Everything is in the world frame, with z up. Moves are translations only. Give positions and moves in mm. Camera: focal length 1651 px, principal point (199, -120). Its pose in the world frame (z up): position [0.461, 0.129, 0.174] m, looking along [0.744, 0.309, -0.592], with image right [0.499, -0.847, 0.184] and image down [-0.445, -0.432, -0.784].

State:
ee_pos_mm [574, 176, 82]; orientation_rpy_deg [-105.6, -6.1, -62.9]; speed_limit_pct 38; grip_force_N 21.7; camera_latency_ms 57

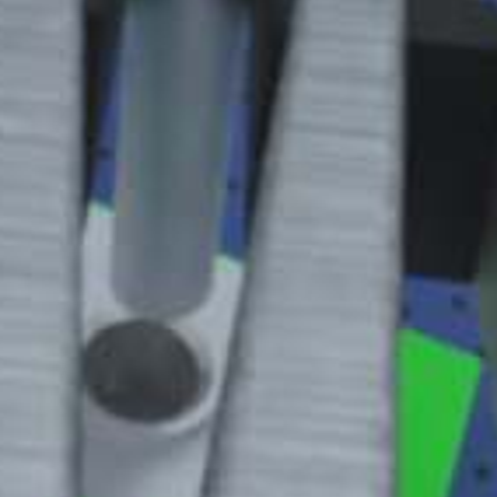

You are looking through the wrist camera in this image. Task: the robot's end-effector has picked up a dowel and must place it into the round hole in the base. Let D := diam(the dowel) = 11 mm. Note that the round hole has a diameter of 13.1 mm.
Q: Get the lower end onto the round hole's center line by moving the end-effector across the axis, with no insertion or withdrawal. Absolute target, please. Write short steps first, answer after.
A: Now at [574, 176, 82]
Move by [-4, -2, 0]
x: 574 - 4 = 570
y: 176 - 2 = 174
z: 82 + 0 = 82
Answer: [570, 174, 82]
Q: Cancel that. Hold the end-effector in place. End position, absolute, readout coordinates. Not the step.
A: [574, 176, 82]
